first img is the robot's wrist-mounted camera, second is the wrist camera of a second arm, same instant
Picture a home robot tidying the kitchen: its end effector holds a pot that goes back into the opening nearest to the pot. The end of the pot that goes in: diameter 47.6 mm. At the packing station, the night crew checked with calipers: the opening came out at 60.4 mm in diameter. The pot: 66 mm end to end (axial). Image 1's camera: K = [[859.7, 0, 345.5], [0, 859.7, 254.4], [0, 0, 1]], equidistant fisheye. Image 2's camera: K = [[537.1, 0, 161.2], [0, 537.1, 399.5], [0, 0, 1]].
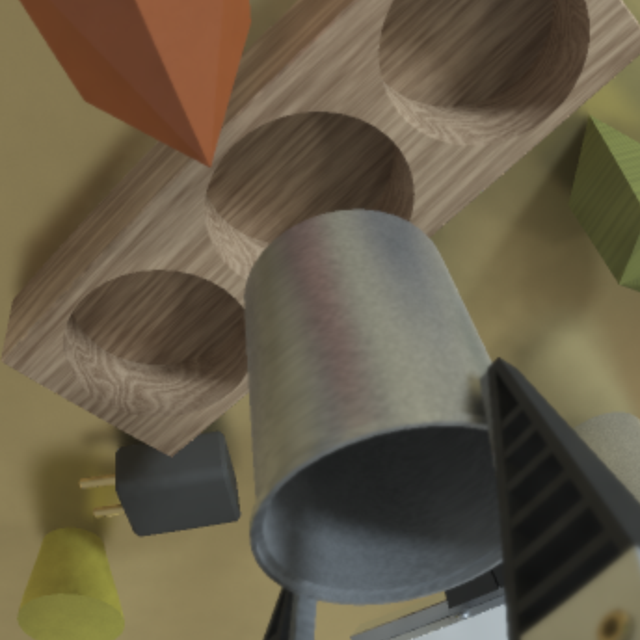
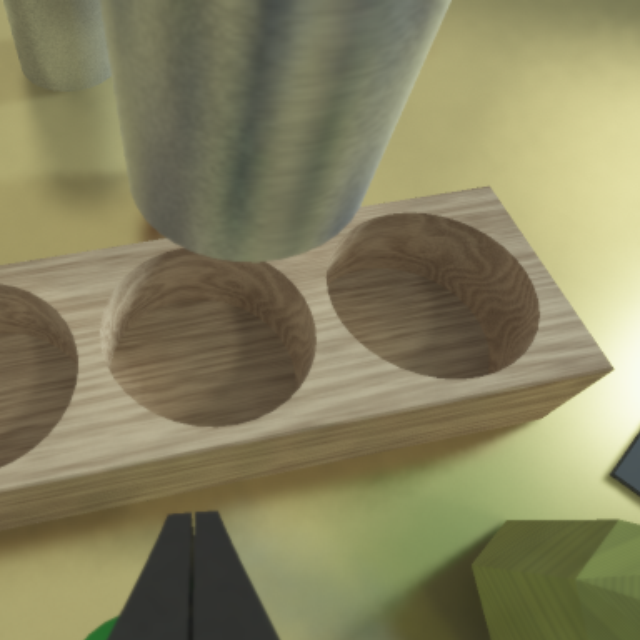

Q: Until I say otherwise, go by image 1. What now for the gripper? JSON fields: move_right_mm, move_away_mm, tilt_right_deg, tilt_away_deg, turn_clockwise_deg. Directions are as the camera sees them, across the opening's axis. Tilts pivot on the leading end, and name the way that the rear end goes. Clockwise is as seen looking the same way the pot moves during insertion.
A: {"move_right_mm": -2.5, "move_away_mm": 5.9, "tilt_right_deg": 2, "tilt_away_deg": -1, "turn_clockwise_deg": 0}
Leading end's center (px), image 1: [346, 295]
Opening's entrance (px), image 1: [310, 208]
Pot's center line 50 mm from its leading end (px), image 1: [387, 459]
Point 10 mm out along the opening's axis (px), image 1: [316, 227]
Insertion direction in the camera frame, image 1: [-0.18, -0.57, 0.81]
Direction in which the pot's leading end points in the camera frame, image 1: [-0.16, -0.59, 0.79]
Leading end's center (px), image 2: [245, 169]
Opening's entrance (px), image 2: [207, 328]
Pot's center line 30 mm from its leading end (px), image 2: [266, 7]
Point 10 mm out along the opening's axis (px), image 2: [210, 307]
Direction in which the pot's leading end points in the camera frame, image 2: [0.04, 0.44, 0.90]
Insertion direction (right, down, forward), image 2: [0.00, 0.45, 0.89]
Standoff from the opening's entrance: 49 mm
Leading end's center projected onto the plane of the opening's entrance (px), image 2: [222, 314]
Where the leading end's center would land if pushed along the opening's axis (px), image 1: [314, 188]
